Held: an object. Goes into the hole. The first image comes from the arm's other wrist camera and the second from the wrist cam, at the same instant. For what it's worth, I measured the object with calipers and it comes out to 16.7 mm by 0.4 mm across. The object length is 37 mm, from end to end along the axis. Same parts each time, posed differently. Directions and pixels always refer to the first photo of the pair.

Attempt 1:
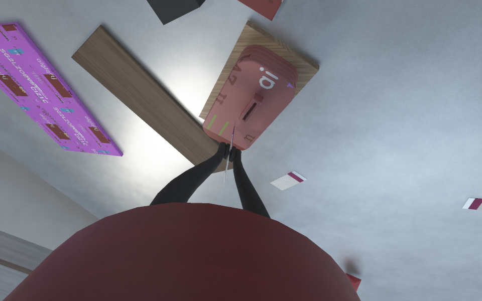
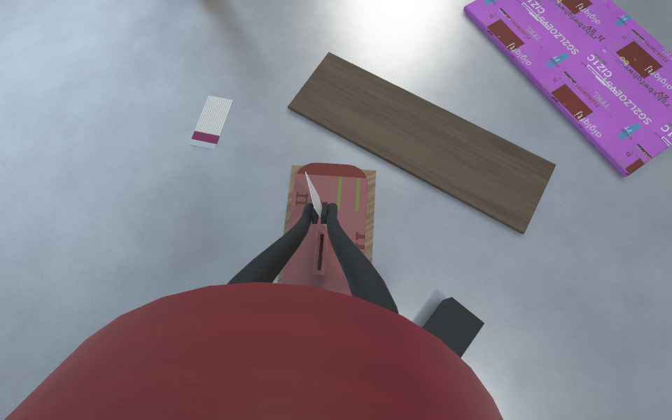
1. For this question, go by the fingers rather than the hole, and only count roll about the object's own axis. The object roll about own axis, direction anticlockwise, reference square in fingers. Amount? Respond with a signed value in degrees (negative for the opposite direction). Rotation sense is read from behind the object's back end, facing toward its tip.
14.5

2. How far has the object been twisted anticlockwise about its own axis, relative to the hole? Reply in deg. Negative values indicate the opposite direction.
18.7

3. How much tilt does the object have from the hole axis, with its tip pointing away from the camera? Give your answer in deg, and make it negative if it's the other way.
-3.7

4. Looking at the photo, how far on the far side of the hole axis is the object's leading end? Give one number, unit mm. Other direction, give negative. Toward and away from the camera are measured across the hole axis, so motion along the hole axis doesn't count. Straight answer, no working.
14.2

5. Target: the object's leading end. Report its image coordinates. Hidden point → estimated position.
[234, 129]

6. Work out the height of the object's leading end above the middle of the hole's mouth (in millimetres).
5.6 mm

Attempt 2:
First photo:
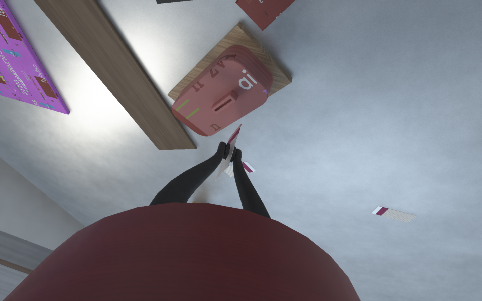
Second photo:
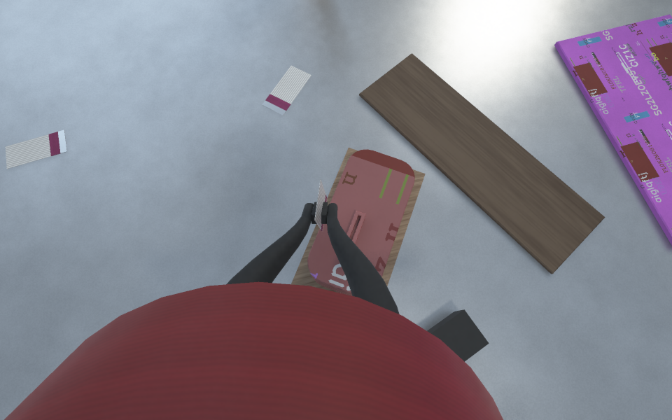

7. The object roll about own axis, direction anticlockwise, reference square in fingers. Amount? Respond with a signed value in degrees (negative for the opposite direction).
-7.3

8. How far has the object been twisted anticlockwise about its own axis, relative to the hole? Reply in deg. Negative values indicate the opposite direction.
13.6

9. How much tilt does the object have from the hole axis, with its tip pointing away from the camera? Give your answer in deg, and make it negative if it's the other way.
7.8

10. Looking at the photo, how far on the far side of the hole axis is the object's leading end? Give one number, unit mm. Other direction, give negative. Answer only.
5.3

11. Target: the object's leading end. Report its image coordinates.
[235, 131]

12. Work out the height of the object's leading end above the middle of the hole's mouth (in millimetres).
12.2 mm
